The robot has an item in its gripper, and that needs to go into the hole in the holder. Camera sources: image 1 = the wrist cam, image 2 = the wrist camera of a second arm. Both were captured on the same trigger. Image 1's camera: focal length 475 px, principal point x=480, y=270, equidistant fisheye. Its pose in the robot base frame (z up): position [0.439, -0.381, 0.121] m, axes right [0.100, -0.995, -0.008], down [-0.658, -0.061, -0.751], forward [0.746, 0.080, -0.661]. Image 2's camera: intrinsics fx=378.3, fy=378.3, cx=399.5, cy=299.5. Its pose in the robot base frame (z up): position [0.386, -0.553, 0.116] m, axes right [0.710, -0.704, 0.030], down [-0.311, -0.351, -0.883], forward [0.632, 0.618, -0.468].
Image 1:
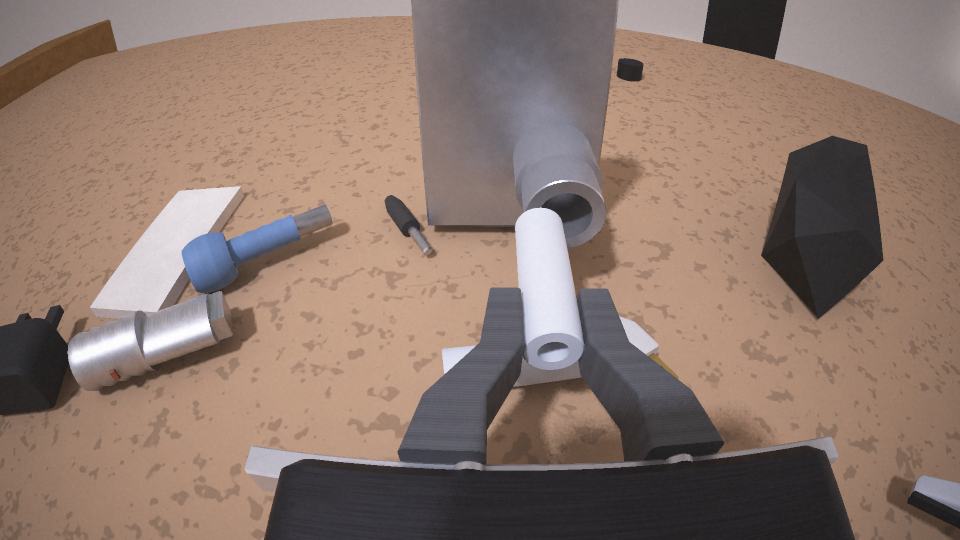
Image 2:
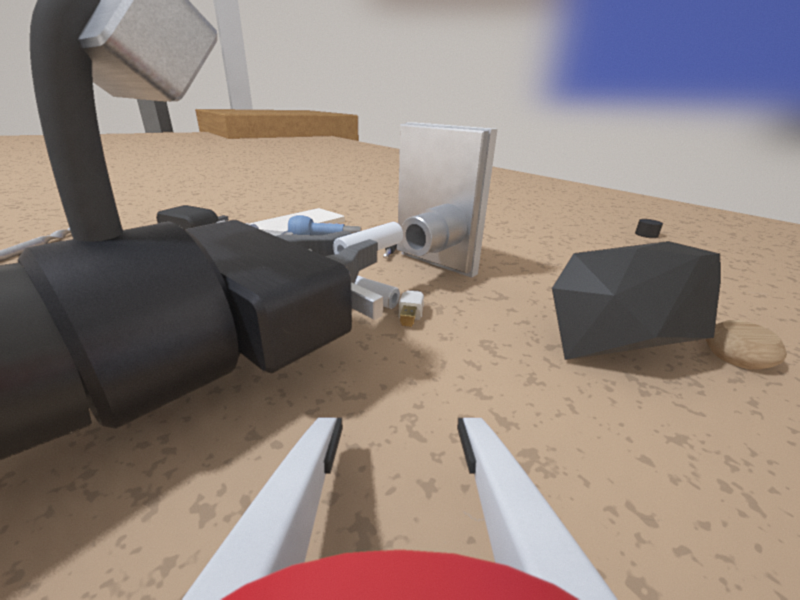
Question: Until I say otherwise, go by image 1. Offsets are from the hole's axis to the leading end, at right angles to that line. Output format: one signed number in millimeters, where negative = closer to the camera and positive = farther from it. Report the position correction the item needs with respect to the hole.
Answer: 4.8

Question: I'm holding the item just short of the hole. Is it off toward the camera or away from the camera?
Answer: It's off toward the camera.

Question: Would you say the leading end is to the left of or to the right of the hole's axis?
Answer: left

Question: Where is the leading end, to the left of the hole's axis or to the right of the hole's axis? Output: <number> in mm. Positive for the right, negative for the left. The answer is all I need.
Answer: -8.5

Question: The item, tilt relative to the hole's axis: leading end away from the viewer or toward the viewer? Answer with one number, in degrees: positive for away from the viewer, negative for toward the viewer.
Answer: 0
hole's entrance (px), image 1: x=565, y=216
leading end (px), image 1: x=538, y=227
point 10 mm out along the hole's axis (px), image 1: x=569, y=236
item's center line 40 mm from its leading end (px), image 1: x=551, y=333
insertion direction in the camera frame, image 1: [0.02, -0.66, 0.75]
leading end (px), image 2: x=394, y=232
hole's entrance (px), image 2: x=415, y=237
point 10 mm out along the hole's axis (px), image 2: x=405, y=240
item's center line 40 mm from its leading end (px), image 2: x=348, y=248
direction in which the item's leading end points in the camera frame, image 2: [0.65, -0.34, 0.68]
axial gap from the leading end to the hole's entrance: 9.8 mm
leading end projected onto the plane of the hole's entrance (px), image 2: x=404, y=229
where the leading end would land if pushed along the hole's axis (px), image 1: x=536, y=208
